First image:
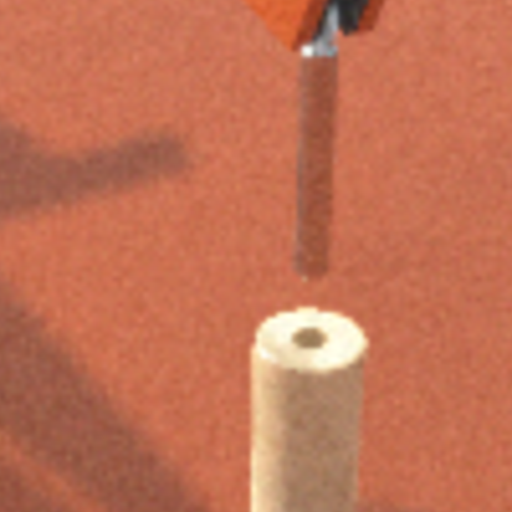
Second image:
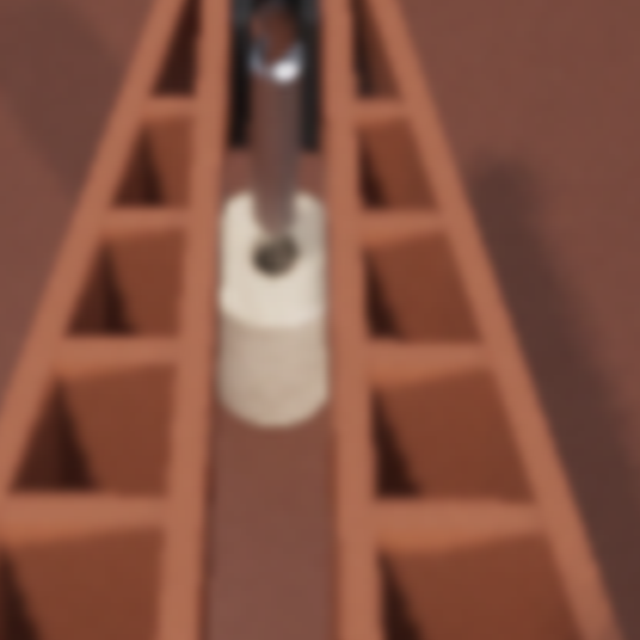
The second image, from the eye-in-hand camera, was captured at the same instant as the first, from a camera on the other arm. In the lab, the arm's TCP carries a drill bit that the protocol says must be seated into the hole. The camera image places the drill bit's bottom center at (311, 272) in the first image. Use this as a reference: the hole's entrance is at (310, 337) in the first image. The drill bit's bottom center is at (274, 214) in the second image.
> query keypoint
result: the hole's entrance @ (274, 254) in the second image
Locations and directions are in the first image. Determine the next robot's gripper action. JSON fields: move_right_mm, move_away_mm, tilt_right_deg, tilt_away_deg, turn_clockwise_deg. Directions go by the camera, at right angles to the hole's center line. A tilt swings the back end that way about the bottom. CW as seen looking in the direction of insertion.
{"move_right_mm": 0.2, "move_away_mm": -0.2, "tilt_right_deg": 0, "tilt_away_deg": 0, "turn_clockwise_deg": 0}
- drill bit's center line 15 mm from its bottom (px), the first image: (315, 156)
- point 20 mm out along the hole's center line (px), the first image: (316, 187)
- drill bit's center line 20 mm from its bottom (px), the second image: (275, 104)
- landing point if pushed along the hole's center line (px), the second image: (273, 256)
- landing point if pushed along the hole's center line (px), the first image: (309, 336)
